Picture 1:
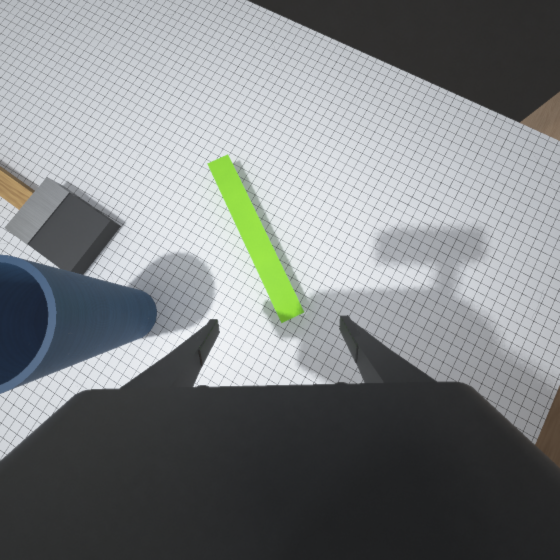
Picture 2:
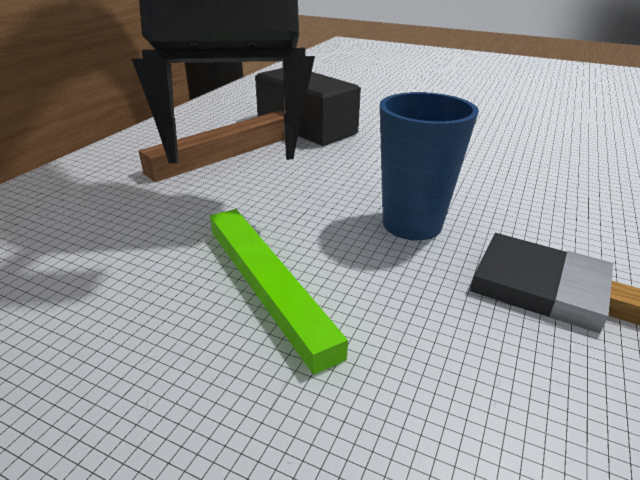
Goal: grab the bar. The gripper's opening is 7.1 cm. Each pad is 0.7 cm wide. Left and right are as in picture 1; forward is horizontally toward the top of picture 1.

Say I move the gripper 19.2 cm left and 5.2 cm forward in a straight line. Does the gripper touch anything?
Yes
